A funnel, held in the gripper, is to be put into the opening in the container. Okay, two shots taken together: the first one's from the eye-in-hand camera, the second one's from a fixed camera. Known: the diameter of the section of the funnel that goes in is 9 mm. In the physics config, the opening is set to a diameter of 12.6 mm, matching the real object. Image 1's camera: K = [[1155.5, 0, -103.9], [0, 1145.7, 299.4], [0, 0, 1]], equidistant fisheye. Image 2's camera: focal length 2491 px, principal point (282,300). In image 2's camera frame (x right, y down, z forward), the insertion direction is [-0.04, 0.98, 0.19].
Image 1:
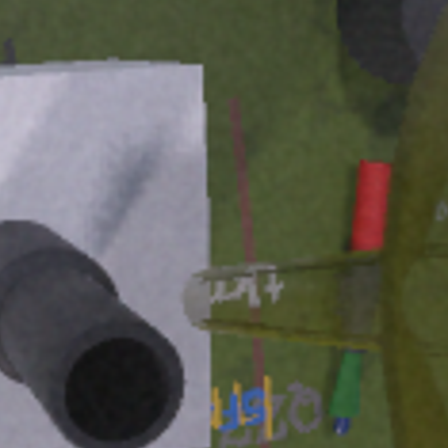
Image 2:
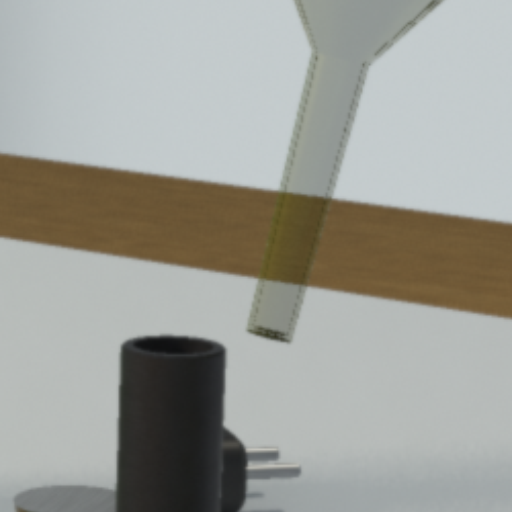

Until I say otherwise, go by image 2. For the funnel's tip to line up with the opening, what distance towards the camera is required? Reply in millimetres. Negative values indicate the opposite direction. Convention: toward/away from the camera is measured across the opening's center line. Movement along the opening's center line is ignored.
-1
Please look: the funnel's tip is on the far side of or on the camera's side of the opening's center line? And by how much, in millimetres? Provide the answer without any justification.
Camera's side, 1 mm
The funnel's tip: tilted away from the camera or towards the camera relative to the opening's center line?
Towards
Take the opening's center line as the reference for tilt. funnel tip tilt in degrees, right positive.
-12
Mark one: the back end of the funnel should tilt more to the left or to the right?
left
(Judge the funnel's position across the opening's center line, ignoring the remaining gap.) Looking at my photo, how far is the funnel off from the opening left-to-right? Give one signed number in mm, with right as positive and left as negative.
+15 mm
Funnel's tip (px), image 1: (211,299)
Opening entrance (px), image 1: (118,390)
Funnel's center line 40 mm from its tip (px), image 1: (411,300)
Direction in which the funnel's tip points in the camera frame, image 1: [-0.15, 0.00, 0.99]
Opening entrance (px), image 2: (173,345)
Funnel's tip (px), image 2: (268,336)
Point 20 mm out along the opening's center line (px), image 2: (178,218)
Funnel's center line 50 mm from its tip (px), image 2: (350,20)
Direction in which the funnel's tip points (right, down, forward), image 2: [-0.25, 0.96, 0.10]
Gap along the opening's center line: 2 mm
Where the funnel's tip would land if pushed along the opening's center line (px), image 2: (268,350)
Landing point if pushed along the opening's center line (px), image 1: (204,295)
